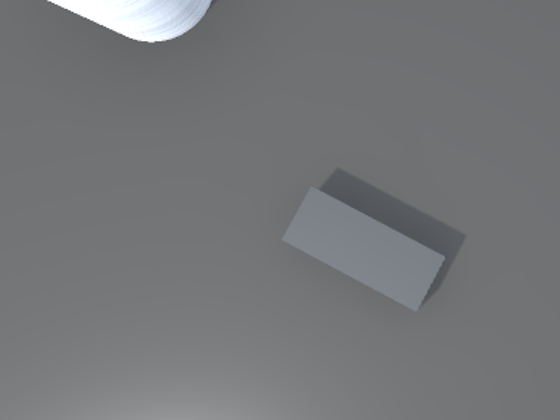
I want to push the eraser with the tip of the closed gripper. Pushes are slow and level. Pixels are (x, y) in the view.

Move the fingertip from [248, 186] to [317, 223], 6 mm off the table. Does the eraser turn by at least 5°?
No

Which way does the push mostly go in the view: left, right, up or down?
right
